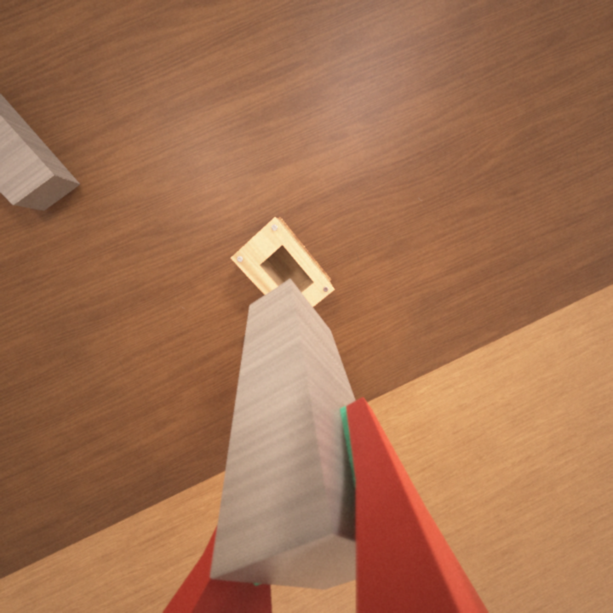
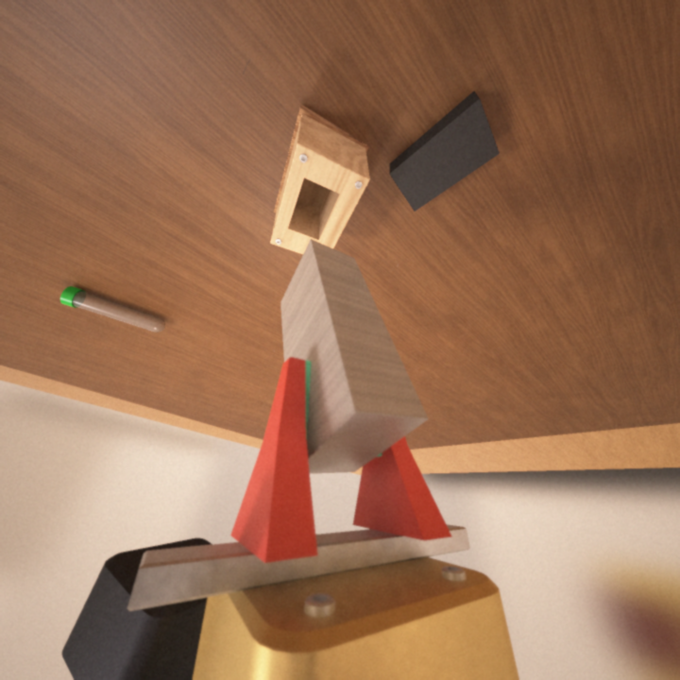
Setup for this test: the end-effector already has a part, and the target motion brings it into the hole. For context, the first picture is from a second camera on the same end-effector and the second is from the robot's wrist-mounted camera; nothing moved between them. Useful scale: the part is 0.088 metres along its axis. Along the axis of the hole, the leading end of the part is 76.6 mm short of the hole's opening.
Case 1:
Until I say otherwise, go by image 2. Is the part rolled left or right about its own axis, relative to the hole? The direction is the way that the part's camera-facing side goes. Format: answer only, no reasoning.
Right
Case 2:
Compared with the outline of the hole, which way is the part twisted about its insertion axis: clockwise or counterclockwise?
It's twisted clockwise.
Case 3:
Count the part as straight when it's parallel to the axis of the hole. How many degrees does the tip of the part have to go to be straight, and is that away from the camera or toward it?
13°, toward the camera
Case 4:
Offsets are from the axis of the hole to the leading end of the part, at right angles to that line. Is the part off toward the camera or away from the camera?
toward the camera
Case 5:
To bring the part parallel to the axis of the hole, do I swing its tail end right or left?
Left
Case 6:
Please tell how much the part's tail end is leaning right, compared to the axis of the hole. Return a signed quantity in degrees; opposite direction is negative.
9
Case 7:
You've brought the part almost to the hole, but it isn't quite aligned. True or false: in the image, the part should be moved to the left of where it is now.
True
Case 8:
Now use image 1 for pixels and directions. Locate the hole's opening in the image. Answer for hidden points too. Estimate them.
(287, 273)
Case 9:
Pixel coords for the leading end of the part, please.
(292, 318)
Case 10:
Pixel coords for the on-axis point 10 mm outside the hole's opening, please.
(286, 276)
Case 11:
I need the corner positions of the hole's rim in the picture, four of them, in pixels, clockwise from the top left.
(259, 265), (282, 244), (314, 282), (291, 301)
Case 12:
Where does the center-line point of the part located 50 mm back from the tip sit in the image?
(304, 403)
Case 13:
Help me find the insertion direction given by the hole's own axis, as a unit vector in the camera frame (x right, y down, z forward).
[-0.03, -0.31, 0.95]
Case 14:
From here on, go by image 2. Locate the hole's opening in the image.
(312, 212)
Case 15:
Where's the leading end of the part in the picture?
(316, 280)
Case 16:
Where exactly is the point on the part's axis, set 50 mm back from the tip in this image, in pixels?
(332, 352)
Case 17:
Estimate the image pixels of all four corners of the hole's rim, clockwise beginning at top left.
(304, 177), (339, 193), (318, 240), (287, 228)
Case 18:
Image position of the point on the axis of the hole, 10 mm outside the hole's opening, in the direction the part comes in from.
(311, 220)
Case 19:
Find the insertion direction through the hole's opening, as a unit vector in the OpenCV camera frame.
[-0.02, -0.85, 0.52]
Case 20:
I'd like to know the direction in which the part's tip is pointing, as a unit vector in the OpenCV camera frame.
[-0.19, -0.72, 0.67]
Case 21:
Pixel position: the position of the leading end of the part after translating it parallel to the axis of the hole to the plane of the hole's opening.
(319, 197)
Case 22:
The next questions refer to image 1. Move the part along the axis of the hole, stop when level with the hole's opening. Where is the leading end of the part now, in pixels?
(295, 285)
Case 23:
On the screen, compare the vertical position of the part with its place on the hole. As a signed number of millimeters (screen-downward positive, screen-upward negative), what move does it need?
-10 mm
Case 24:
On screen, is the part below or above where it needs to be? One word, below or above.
below
